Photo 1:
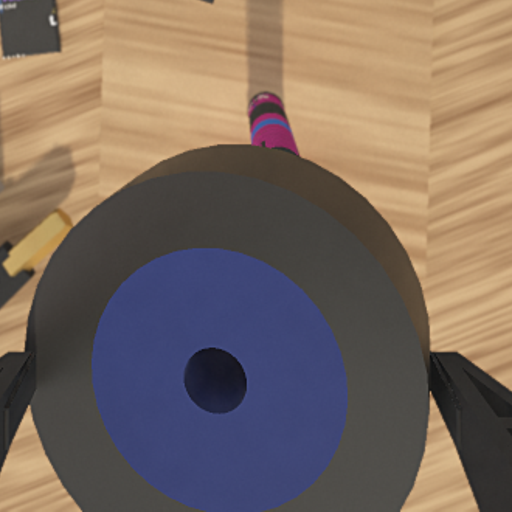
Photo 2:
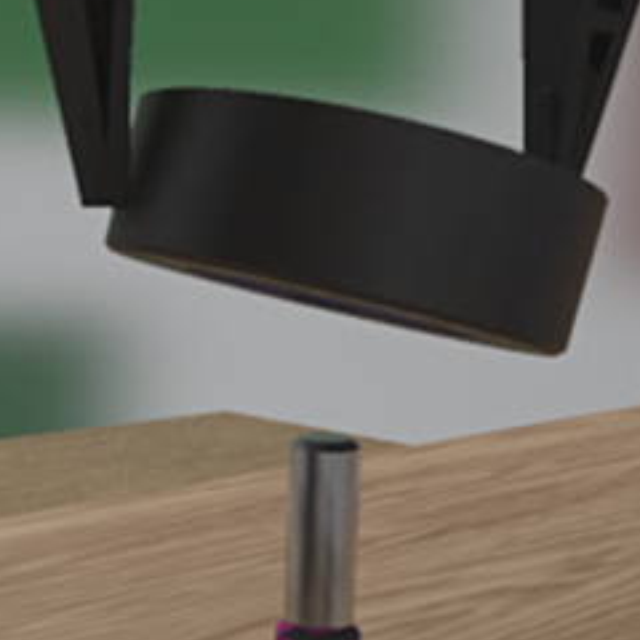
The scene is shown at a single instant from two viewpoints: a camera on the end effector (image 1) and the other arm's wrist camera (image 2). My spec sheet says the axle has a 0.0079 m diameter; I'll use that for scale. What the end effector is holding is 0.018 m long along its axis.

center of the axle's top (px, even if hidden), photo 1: (286, 205)
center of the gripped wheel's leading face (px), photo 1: (244, 324)
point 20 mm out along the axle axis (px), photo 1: (294, 245)
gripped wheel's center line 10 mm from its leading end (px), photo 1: (229, 353)
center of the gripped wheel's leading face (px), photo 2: (326, 303)
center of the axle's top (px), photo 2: (326, 436)
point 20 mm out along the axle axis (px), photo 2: (334, 253)
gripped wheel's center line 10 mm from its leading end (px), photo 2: (348, 222)
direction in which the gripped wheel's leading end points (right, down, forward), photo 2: [-0.24, 0.97, 0.10]
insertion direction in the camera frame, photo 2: [-0.01, 0.98, 0.17]
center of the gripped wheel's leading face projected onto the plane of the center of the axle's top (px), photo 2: (322, 413)
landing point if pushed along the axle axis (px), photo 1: (243, 289)
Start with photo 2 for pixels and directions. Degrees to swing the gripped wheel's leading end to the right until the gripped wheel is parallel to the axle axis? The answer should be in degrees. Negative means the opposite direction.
12
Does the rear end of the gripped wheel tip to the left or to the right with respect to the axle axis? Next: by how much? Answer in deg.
right, 12°
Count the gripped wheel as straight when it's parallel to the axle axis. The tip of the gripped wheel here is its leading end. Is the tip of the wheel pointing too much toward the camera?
Yes
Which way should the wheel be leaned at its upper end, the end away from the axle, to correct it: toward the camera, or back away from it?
Toward the camera
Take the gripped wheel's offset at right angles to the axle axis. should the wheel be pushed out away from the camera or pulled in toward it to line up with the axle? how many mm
pulled in toward the camera, 16.1 mm
